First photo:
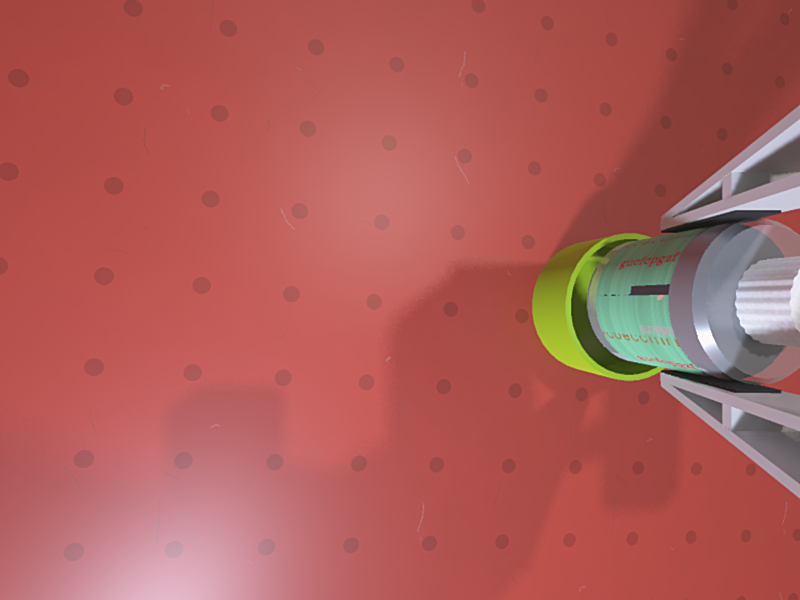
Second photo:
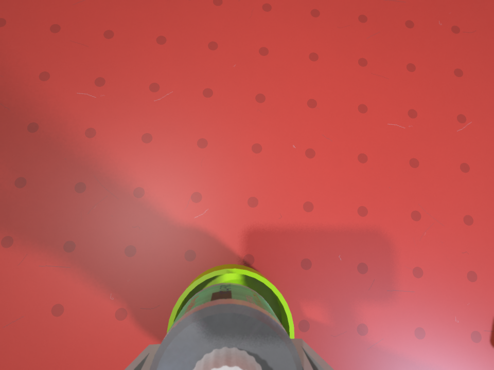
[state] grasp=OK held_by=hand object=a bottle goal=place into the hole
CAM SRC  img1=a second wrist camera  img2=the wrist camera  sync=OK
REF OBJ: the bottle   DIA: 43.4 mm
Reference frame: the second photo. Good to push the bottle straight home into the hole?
Yes. It's lined up and straight, so push it straight in.
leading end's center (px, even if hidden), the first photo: (636, 301)
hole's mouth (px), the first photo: (631, 306)
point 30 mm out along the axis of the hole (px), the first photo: (708, 308)
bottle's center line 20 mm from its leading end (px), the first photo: (685, 301)
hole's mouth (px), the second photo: (231, 334)
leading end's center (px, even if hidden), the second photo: (226, 336)
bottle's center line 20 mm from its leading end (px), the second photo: (226, 355)
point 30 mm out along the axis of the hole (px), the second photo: (233, 364)
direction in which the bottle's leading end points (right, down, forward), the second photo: [-0.06, 0.18, 0.98]
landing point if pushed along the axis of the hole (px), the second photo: (226, 334)
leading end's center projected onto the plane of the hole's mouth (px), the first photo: (631, 301)
